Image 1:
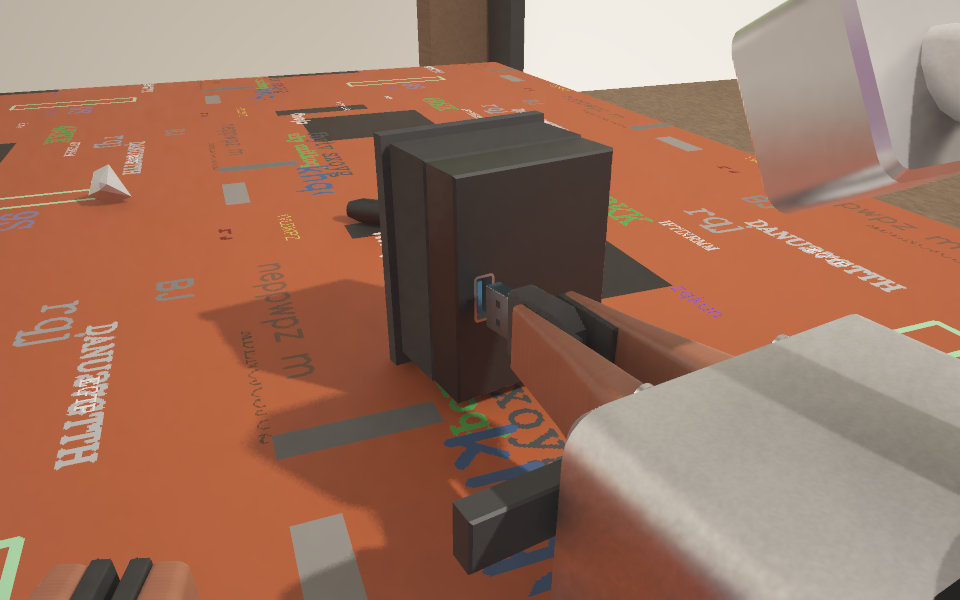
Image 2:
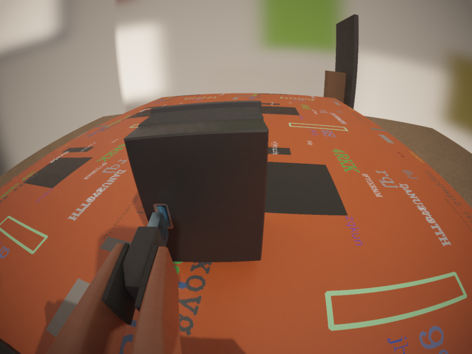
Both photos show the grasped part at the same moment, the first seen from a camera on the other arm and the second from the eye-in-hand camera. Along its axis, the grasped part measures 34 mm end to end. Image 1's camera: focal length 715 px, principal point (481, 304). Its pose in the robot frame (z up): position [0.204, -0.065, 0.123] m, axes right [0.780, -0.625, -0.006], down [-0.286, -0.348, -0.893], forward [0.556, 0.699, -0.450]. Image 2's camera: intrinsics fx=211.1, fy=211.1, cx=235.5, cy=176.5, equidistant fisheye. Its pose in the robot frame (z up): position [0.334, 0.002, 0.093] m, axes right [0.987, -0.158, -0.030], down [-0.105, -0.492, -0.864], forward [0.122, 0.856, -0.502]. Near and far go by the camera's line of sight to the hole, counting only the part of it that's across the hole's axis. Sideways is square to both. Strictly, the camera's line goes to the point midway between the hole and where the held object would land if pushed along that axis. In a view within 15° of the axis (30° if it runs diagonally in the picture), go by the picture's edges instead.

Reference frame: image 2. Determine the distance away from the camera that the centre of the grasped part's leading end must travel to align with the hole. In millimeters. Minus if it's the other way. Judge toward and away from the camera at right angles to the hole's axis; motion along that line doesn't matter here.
+0.1

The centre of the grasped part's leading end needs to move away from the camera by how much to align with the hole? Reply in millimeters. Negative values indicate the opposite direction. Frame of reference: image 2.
+0.1

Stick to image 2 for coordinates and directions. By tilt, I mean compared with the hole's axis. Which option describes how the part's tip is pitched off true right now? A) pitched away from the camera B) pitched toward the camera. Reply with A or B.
A

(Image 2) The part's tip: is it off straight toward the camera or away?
Away, by 3°.

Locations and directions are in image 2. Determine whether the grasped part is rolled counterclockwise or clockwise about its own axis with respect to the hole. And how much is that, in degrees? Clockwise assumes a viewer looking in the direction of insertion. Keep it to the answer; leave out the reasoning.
1 deg clockwise

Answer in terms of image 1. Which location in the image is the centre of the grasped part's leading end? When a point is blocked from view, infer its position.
(492, 303)

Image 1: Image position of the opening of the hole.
(484, 298)

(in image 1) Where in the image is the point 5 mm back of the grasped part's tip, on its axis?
(503, 310)

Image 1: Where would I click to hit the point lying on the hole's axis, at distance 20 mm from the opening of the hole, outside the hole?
(525, 328)

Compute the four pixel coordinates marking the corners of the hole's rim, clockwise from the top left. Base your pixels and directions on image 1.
(476, 279), (491, 275), (491, 316), (476, 320)

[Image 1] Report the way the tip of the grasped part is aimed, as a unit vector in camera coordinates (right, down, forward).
[-0.55, -0.34, 0.76]

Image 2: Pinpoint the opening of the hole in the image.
(163, 216)

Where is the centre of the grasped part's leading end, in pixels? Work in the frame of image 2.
(160, 223)

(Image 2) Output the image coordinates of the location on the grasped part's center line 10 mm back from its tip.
(155, 240)

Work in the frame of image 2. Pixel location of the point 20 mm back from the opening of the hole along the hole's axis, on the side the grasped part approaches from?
(150, 252)

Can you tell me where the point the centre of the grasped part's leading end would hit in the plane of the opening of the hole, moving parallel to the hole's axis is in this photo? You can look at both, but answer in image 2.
(163, 216)

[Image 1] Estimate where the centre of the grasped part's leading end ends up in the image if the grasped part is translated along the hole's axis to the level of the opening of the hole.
(484, 297)
